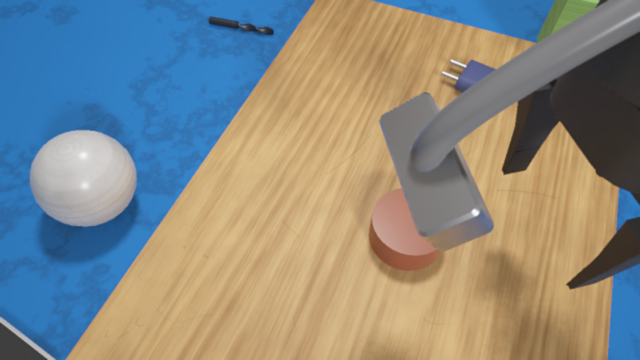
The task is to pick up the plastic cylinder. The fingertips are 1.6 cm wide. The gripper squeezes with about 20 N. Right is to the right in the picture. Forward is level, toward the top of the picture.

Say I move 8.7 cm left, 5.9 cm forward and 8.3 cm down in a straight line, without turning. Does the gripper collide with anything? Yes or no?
Yes
